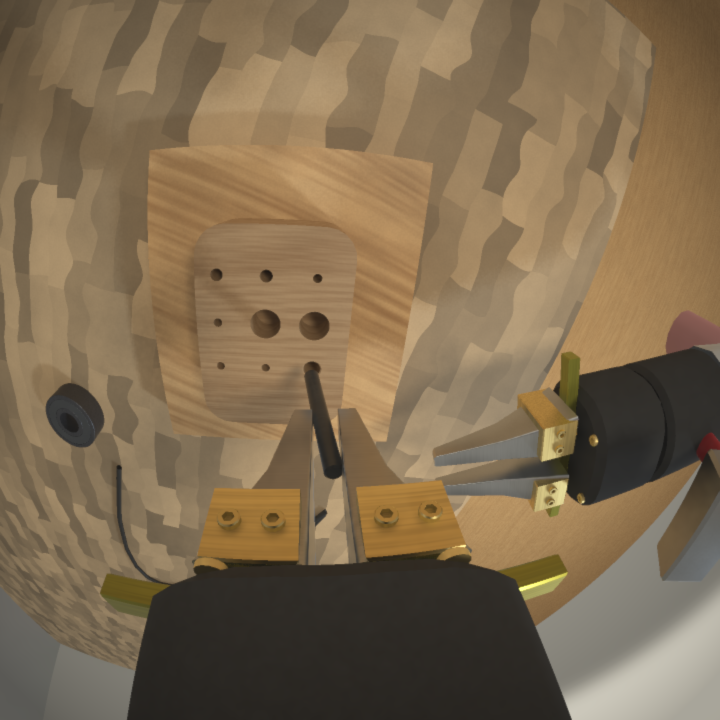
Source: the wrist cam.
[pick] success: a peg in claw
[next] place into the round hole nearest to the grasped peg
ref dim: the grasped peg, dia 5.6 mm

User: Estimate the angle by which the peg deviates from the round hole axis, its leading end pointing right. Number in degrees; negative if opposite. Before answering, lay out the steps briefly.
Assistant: Leading end at (311, 375)
50 mm back along its center line: (333, 470)
If it were straight, that would be at (314, 468)
The difference has a component of 19.7 px right
At about 3.75 px/mm, that's 19.7 / 3.75 = 5.3 mm
Its tail end leans asin(5.3 / 50) = 6° that way, so its leading end points left
Answer: -6
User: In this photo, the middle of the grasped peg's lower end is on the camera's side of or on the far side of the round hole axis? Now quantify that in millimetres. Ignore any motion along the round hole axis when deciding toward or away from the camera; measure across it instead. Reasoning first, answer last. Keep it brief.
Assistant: Leading end at (311, 375), round hole at (311, 369)
Gap along the axis ≈ 13.7 mm
Pushed straight in, it lands at (311, 359)
Its miss has a component of 10.3 px towards the camera
Scale that way ≈ 2.1 px/mm
Offset = 10.3 / 2.1 = 4.9 mm
Answer: 4.9 mm to the camera's side
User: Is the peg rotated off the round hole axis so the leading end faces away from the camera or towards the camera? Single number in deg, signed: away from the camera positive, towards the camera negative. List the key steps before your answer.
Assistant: Leading end at (311, 375)
50 mm back along its center line: (333, 470)
If it were straight, that would be at (314, 468)
The difference has a component of 4.0 px away from the camera
At about 2.61 px/mm, that's 4.0 / 2.61 = 1.5 mm
Its tail end leans asin(1.5 / 50) = 2° that way, so its leading end points towards the camera
Answer: -2
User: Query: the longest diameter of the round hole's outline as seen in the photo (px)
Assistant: 17
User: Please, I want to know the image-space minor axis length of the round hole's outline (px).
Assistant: 15
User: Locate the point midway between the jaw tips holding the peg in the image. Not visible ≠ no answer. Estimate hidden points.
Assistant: (325, 416)
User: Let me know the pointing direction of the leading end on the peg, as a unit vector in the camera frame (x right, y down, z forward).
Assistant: [-0.23, -0.48, 0.85]
